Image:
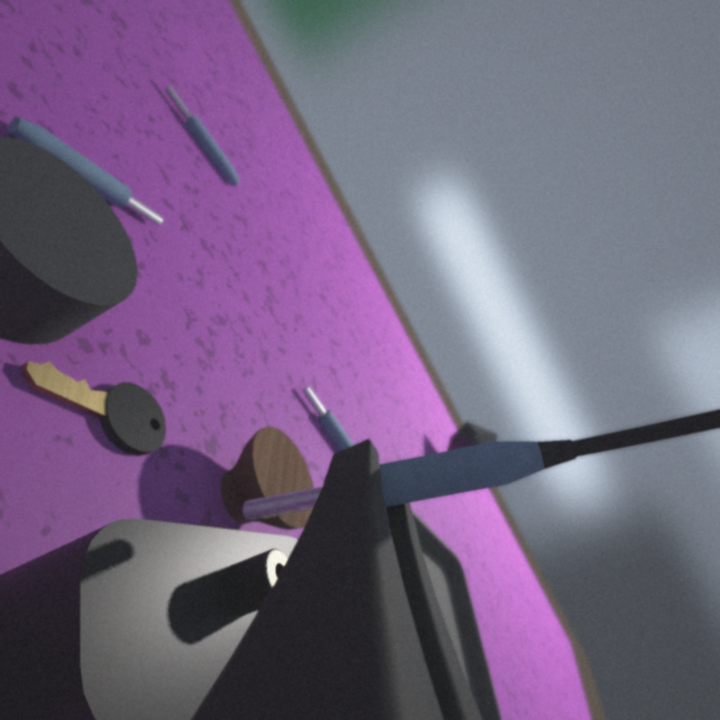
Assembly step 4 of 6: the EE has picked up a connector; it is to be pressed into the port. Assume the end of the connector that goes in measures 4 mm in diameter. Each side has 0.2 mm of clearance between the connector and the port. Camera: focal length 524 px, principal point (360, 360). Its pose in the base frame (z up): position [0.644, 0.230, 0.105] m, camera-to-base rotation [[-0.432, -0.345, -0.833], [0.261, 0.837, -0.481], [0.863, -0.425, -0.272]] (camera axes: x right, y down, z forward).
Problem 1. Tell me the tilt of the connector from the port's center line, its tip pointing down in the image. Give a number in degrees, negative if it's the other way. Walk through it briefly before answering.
Tip at (245, 511)
50 mm back along its center line: (494, 464)
If it were straight, that would be at (474, 412)
The difference has a component of 54.0 px down in the image
At about 5.67 px/mm, that's 54.0 / 5.67 = 9.5 mm
Its tail end leans asin(9.5 / 50) = 11° that way, so its tip points up in the image
Answer: -11
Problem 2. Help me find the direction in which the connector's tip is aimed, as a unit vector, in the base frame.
[0.20, -0.14, -0.97]
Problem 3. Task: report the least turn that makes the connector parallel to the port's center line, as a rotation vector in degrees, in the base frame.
[8, 12, 0]
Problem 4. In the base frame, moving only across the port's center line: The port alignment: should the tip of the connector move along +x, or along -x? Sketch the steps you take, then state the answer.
Move down in the image ≈ 14.1 mm, along [-0.26, 0.97, 0.00]
Move farther from the camera ≈ 7.6 mm, along [-0.97, -0.26, 0.00]
x: 14.1 × -0.26 + 7.6 × -0.97 = -11.0 mm
Answer: -x
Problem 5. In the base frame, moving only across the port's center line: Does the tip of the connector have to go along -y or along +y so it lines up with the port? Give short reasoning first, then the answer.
Move down in the image ≈ 14.1 mm, along [-0.26, 0.97, 0.00]
Move farther from the camera ≈ 7.6 mm, along [-0.97, -0.26, 0.00]
y: 14.1 × 0.97 + 7.6 × -0.26 = 11.7 mm
Answer: +y
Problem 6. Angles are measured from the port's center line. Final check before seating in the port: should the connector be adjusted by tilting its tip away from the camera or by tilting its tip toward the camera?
It should be adjusted by tilting its tip 9° away from the camera.
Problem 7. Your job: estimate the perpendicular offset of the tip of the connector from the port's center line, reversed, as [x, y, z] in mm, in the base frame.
[-11.0, 11.6, 0.0]
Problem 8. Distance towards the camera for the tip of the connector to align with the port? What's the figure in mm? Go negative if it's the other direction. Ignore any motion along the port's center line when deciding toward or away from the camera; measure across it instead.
-7.6
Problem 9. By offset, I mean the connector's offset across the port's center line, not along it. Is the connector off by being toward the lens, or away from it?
Toward the lens, 7.6 mm.
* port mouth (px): (280, 573)
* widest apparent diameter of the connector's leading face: 14 px
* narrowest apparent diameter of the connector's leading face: 6 px
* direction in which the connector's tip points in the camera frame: [-0.96, 0.22, 0.16]
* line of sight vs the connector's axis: 66°
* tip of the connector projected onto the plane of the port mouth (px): (239, 514)
